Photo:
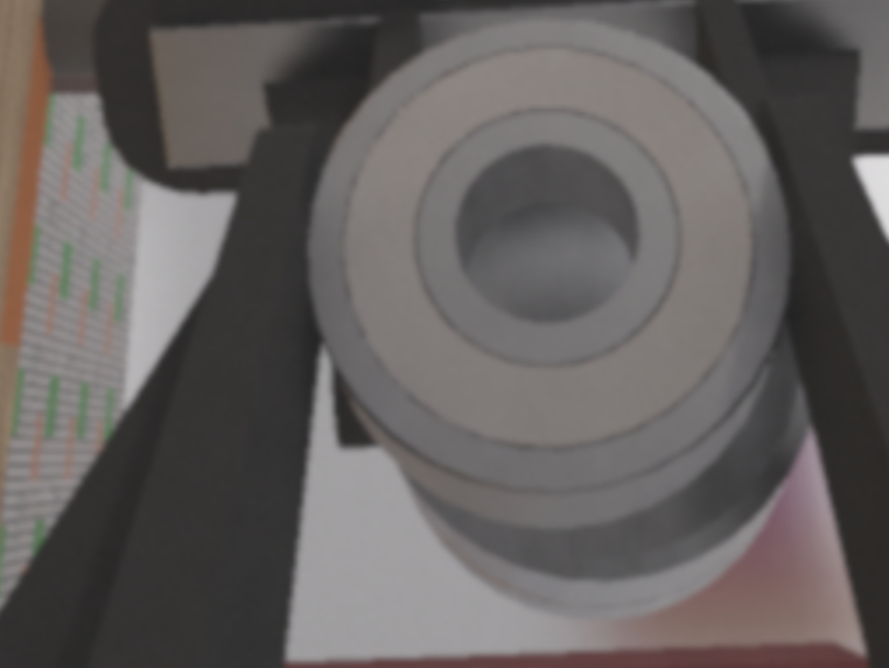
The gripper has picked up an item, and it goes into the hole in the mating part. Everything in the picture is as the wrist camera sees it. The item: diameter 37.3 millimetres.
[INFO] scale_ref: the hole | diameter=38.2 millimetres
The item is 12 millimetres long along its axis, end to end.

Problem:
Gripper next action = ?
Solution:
Move the item 3.4 mm to the right and 0.7 mm away from the viewer. Then slide it straight in.
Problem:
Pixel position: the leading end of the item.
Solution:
[550, 283]
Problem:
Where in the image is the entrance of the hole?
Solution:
[591, 326]
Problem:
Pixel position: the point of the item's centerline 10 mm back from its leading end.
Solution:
[547, 239]
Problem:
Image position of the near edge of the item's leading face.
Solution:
[554, 527]
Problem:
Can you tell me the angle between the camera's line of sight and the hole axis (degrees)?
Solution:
17
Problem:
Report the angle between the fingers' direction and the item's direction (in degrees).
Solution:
63
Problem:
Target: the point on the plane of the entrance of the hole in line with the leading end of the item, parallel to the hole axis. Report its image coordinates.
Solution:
[553, 334]
